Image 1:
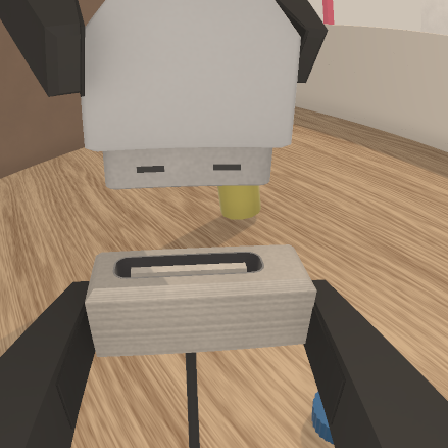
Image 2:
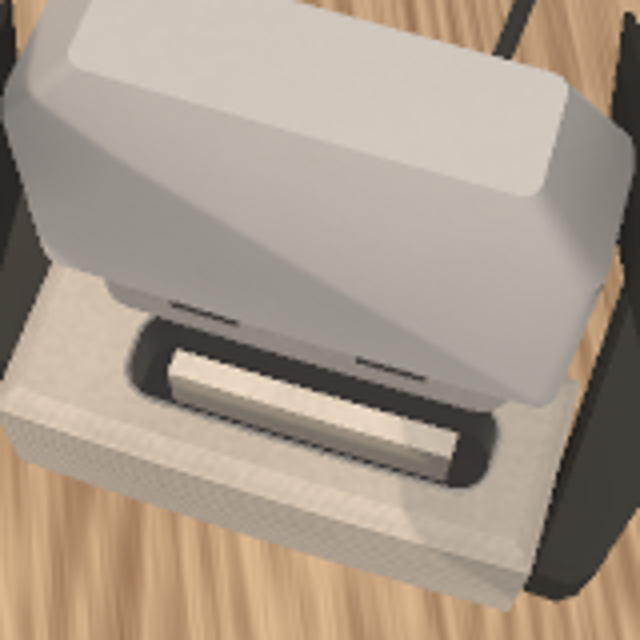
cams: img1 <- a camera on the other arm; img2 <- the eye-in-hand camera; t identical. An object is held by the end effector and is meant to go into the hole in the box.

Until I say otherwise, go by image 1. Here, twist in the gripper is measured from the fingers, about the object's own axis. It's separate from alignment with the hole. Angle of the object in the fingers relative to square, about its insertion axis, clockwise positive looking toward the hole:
+17°
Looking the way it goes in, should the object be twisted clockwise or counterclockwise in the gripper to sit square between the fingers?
It should be twisted counterclockwise in the gripper.
